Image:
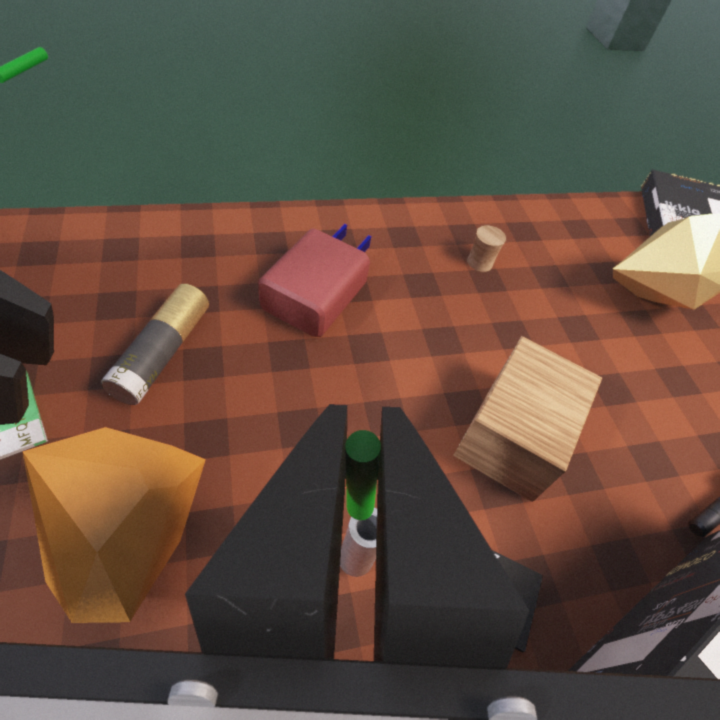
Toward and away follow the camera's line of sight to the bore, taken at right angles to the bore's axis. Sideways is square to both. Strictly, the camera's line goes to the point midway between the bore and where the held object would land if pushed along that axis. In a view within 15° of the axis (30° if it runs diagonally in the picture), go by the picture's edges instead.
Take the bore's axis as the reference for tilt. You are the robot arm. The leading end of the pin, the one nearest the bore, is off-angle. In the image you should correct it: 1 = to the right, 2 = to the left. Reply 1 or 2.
2
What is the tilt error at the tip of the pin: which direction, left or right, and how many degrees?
Right, 5.5°
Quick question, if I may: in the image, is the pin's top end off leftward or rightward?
It is off 5.5° leftward.
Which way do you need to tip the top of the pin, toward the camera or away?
away
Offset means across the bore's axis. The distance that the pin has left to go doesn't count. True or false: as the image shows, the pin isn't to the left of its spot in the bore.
False
